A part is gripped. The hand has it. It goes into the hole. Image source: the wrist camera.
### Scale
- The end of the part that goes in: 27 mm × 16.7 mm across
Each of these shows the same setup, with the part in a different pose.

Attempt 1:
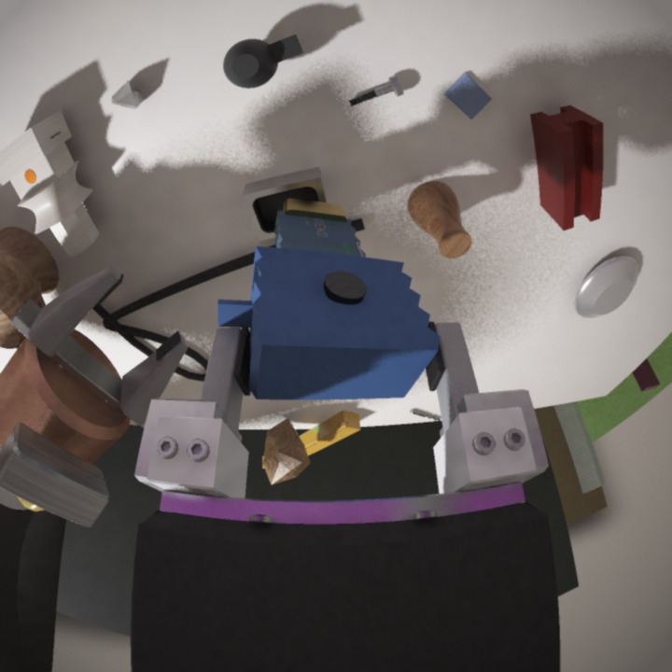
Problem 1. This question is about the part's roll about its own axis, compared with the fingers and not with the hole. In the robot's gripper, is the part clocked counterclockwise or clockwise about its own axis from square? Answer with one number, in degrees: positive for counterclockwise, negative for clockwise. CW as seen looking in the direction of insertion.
-15

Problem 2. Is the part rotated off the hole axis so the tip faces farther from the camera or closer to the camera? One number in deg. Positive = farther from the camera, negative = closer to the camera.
+3

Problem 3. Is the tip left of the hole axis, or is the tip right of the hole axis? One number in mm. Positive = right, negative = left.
+11.0

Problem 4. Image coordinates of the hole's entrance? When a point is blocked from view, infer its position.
[287, 210]

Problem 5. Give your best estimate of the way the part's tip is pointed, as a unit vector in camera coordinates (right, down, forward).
[-0.16, -0.75, 0.65]

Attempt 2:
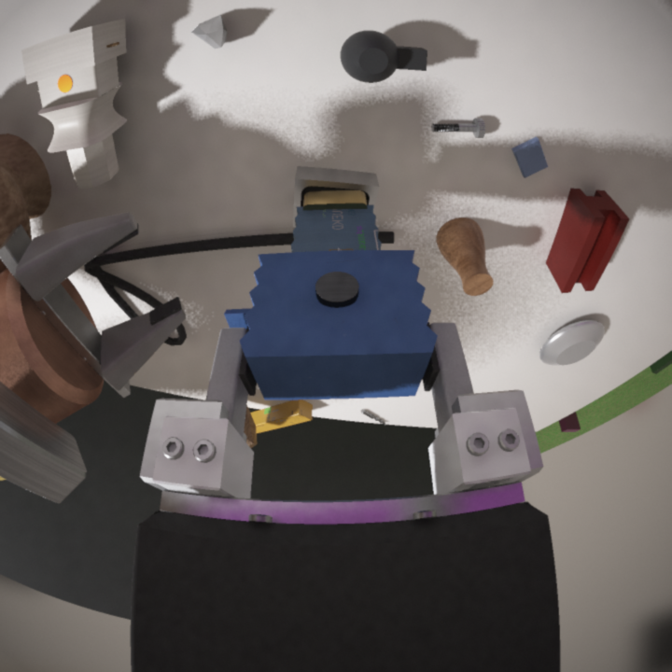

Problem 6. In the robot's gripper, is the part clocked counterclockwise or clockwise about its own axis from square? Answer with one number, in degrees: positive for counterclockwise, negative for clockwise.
0

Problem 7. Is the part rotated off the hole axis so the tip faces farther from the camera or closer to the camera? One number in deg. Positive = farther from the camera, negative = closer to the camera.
+2

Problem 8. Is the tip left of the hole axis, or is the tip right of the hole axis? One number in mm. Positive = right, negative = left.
+0.5

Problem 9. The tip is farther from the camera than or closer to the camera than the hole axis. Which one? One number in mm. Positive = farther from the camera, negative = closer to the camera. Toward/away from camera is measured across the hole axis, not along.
-2.5

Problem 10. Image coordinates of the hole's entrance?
[334, 207]

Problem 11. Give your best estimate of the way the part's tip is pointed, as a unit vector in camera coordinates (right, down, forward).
[-0.02, -0.80, 0.60]

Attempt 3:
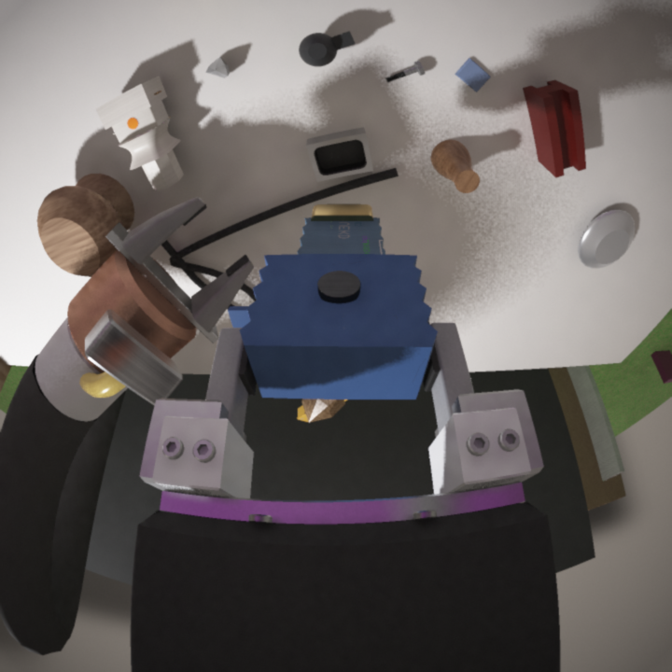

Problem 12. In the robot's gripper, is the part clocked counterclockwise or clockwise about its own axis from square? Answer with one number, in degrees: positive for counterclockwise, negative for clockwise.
0

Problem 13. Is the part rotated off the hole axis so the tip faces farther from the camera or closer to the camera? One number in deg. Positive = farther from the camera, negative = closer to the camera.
+6

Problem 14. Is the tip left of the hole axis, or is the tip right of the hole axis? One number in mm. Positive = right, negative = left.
-1.0

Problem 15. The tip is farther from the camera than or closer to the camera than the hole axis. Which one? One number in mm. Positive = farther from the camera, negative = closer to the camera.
+2.4

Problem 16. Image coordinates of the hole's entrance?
[340, 157]

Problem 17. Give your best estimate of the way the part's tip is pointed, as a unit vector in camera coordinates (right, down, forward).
[0.03, -0.73, 0.68]

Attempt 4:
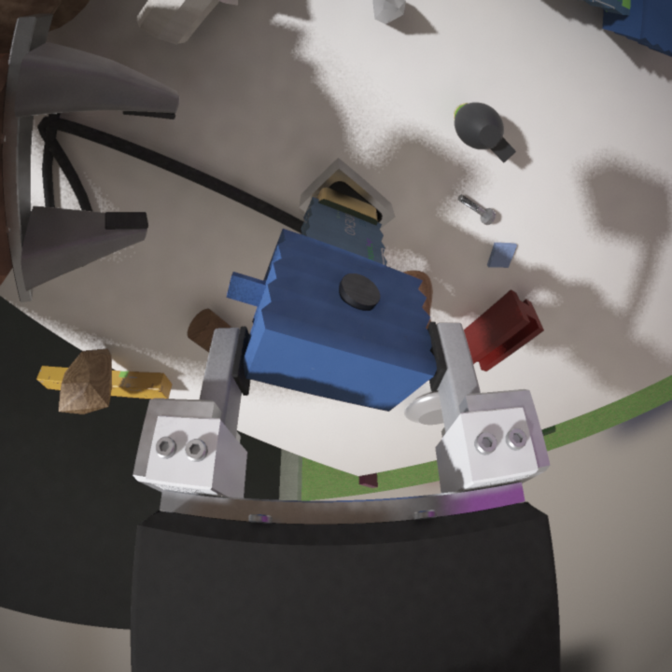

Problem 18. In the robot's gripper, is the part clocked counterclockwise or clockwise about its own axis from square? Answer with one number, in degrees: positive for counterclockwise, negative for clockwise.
-25

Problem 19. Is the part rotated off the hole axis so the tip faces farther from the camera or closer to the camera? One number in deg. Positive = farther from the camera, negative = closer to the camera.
+2

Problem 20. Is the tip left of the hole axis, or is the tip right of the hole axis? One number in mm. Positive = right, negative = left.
-2.2

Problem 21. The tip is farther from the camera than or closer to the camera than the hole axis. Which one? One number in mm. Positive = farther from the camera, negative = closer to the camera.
-3.4

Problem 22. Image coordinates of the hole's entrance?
[348, 211]

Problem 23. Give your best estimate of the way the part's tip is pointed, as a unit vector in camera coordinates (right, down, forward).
[0.03, -0.78, 0.63]

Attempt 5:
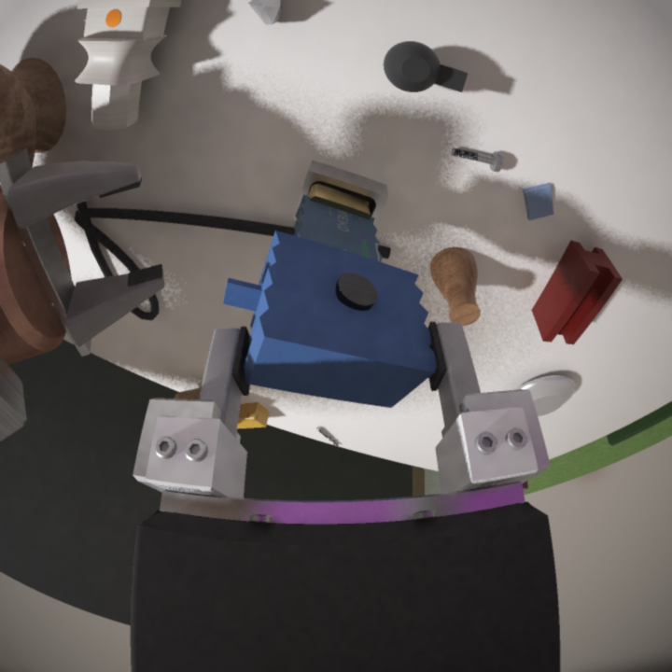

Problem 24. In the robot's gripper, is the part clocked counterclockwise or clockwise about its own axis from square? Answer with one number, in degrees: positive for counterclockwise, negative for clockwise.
-23

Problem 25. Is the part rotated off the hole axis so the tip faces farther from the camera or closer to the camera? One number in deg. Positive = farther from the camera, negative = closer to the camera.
-1

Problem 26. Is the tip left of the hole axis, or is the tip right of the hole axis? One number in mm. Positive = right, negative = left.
-2.0

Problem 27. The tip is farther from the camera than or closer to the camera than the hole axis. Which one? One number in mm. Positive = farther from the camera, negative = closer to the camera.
-1.7

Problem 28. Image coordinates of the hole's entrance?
[339, 207]

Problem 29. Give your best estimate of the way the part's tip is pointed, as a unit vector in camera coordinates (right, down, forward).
[-0.02, -0.80, 0.60]

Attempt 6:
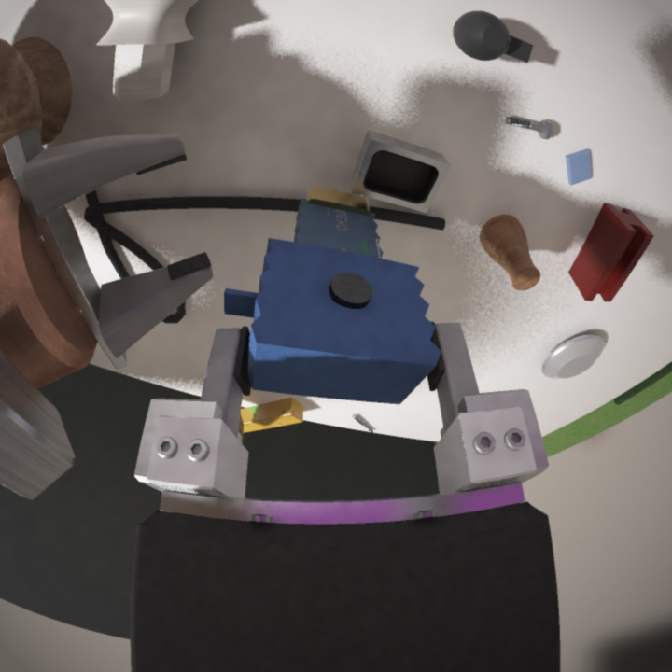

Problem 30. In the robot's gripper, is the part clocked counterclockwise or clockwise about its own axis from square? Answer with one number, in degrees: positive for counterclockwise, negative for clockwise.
-15

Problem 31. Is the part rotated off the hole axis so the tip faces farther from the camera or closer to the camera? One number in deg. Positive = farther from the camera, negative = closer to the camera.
0

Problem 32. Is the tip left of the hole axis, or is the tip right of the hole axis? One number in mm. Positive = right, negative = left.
-31.6

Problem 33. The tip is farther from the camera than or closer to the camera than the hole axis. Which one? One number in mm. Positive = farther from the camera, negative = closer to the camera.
+7.3

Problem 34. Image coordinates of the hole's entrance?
[401, 178]

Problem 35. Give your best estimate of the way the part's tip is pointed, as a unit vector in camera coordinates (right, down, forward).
[-0.02, -0.80, 0.60]
